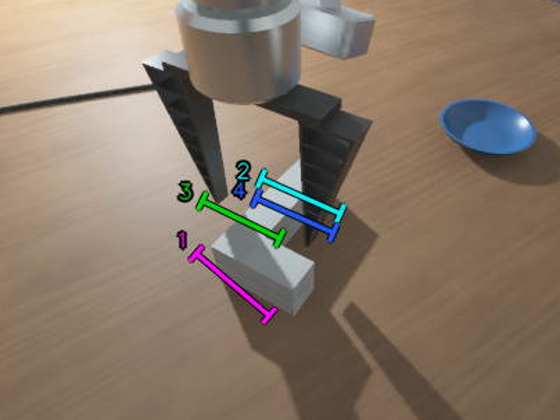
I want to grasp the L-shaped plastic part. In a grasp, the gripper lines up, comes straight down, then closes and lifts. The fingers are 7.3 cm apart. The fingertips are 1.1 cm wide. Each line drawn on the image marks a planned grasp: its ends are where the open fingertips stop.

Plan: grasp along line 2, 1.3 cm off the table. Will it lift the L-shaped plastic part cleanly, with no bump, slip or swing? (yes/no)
yes
